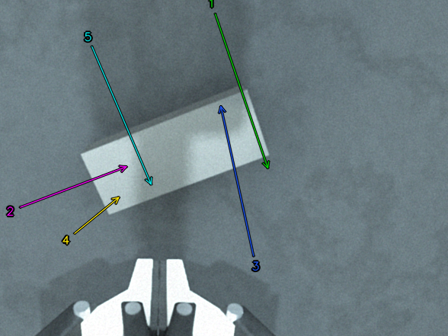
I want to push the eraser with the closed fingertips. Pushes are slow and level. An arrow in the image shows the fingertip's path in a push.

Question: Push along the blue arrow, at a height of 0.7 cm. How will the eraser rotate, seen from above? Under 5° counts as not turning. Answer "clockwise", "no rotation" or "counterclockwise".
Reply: counterclockwise
